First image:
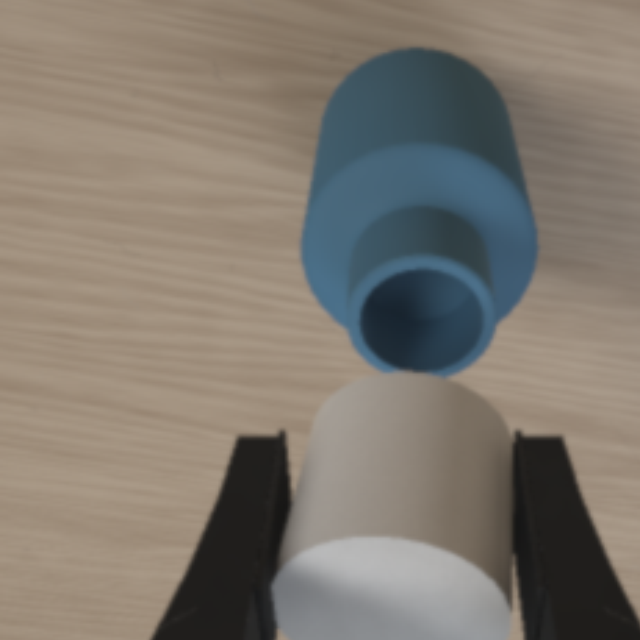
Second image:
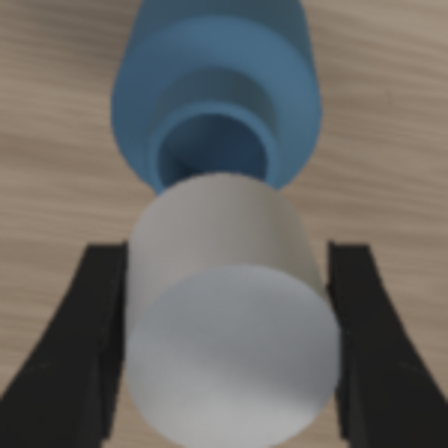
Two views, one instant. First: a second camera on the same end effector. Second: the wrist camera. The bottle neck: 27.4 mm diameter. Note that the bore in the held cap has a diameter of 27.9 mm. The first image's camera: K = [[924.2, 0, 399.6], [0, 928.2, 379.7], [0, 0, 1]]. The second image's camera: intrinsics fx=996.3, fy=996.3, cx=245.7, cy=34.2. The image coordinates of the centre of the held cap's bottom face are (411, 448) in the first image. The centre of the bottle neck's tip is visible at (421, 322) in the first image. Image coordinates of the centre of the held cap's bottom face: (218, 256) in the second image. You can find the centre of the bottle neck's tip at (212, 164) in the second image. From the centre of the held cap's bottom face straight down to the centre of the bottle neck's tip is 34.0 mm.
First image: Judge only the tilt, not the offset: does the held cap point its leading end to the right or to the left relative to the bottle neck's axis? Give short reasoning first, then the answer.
Leading end at (411, 448)
30 mm back along its center line: (389, 615)
If it were straight, that would be at (413, 609)
The difference has a component of 24.9 px to the left
At about 7.93 px/mm, that's 24.9 / 7.93 = 3.1 mm
Its rear end leans asin(3.1 / 30) = 6° that way, so its leading end points to the right
So: right
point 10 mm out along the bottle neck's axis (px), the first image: (422, 355)
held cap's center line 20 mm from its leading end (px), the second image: (228, 322)
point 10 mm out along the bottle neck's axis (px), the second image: (210, 188)
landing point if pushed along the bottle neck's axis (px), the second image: (223, 164)
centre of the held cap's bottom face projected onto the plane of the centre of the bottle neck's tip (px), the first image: (409, 322)
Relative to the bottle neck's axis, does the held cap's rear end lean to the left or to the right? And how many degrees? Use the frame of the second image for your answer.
6° right
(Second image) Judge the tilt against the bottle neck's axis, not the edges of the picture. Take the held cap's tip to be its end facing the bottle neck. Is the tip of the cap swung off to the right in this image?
No.
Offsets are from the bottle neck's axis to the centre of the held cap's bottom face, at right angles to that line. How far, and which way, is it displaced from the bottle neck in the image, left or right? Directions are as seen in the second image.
2.1 mm right
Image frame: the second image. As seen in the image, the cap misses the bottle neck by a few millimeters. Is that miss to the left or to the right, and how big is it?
To the right, 2.1 mm
